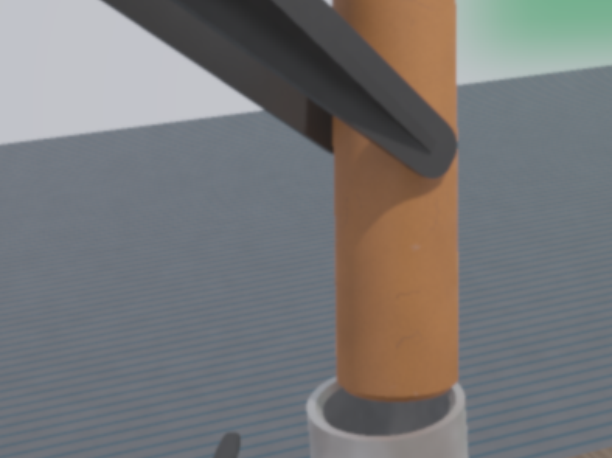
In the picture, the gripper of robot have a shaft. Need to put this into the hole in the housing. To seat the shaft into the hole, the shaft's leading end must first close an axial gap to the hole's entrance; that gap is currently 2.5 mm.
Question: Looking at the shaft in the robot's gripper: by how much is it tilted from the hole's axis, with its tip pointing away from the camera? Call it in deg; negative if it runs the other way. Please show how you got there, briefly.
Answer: If it were straight, the shaft would be seen about 63° from end-on
It's seen about 73° from end-on
Its tail end leans 73 - 63 = 10° away from the camera, so its tip points towards the camera
Final answer: -10
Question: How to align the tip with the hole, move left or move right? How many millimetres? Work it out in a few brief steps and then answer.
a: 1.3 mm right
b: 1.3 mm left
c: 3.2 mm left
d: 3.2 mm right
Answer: Tip at x=397, y=385, hole at x=385, y=400
Gap along the axis ≈ 2.5 mm
Pushed straight in, it lands at x=397, y=394
Its miss has a component of 12.6 px right
Scale that way ≈ 3.96 px/mm
Offset = 12.6 / 3.96 = 3.2 mm
Final answer: c
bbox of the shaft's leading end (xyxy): [344, 369, 450, 402]
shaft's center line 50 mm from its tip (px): x=395, y=188
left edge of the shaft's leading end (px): x=344, y=385
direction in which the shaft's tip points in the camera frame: [0.01, 1.00, 0.04]
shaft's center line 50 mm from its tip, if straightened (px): x=385, y=196
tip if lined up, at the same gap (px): x=385, y=391
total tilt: 10°
